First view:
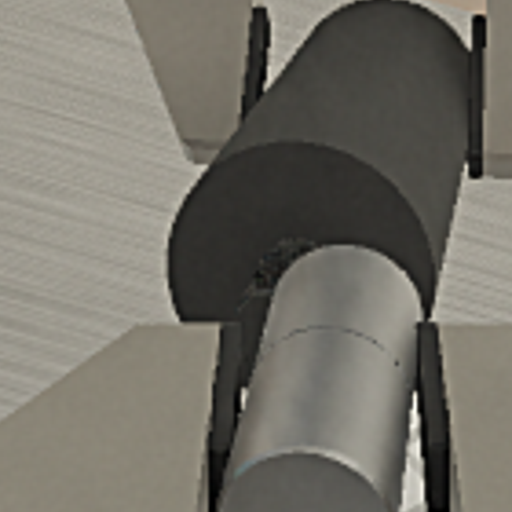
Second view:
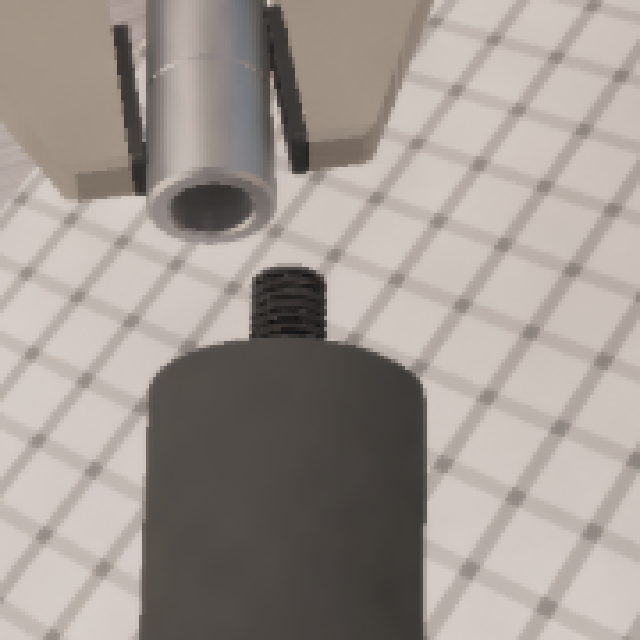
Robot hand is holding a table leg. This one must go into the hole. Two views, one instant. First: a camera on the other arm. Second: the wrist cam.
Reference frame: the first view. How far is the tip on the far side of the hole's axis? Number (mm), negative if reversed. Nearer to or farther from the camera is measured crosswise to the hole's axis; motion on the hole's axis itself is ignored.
5

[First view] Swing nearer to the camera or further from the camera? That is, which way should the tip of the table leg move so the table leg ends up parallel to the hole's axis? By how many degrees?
3° further

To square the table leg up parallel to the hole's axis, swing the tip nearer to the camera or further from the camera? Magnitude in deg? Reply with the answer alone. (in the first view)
3° further

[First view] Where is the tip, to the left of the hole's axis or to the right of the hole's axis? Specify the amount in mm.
5 mm left

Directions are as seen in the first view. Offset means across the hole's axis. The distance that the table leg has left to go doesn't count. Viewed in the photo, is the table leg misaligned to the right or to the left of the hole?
Left

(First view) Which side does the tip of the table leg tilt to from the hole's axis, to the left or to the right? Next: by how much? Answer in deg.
5° left

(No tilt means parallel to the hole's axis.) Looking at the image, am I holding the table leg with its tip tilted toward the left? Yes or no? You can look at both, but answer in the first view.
Yes
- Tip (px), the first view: (272, 332)
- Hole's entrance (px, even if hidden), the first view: (347, 312)
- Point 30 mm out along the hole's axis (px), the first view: (382, 131)
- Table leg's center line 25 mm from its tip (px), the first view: (333, 200)
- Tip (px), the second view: (289, 281)
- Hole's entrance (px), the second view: (212, 210)
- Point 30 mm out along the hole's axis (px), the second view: (223, 576)
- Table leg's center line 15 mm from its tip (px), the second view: (285, 462)
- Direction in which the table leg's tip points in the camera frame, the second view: [0.02, -0.85, 0.53]
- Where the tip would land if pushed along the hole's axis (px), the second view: (286, 237)
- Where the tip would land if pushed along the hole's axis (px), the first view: (263, 363)
